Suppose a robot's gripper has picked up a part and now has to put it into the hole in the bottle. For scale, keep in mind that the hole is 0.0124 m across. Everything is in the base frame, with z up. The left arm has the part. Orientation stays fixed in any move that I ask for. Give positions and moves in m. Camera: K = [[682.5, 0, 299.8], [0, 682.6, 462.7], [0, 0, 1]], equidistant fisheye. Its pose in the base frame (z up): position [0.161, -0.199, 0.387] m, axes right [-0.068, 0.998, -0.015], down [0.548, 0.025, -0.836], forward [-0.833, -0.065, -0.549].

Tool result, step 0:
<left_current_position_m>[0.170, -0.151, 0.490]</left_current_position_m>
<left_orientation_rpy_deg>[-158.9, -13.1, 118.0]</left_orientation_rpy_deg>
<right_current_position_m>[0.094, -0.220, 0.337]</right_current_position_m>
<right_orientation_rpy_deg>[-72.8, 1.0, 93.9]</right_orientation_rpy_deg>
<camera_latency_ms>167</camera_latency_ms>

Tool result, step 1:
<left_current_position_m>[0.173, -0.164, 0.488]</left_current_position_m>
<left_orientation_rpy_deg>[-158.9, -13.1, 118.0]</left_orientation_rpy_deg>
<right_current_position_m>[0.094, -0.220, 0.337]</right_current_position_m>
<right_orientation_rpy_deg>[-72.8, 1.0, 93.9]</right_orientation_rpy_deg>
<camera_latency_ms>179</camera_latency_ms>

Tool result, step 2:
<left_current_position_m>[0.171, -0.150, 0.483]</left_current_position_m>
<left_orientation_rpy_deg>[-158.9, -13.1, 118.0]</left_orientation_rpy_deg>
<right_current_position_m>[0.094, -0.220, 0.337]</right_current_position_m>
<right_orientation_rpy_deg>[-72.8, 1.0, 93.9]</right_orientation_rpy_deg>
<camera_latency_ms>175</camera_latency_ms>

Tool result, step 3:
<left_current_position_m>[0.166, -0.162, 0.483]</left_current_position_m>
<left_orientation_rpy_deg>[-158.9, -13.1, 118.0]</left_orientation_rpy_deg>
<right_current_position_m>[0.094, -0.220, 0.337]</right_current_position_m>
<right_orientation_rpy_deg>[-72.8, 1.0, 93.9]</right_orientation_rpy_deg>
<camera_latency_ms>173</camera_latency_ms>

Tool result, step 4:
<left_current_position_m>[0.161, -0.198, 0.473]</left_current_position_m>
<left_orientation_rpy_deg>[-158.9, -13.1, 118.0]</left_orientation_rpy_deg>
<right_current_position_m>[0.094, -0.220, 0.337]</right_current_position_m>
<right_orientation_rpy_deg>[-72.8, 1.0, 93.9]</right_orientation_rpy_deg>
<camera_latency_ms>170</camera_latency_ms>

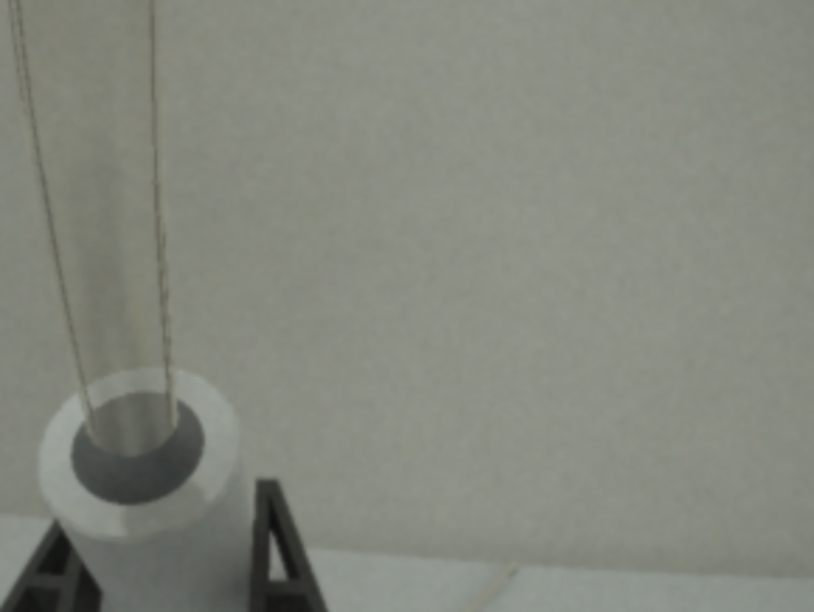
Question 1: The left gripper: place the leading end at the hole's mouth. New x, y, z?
[0.157, -0.200, 0.468]
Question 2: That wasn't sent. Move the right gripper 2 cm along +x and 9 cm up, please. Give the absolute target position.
[0.114, -0.220, 0.427]
